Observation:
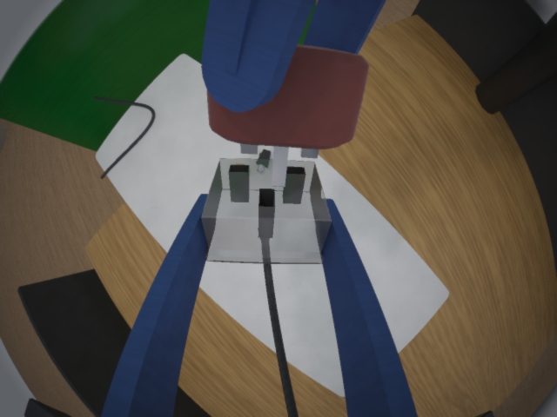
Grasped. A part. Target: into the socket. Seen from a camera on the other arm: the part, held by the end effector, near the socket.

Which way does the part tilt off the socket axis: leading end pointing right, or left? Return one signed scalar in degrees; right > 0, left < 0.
0.1

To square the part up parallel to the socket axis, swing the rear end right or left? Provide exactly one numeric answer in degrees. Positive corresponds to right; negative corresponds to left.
0.1

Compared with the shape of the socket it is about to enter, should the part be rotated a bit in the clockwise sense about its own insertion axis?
No

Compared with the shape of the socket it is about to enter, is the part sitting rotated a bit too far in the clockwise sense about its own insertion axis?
Yes
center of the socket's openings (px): (267, 183)
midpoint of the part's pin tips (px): (278, 167)
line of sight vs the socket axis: 53.4 deg
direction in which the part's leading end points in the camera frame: [-0.06, 0.73, 0.68]

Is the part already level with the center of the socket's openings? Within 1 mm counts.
no
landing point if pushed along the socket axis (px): (277, 183)
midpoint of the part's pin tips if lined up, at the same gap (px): (267, 167)
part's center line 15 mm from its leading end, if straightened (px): (282, 126)
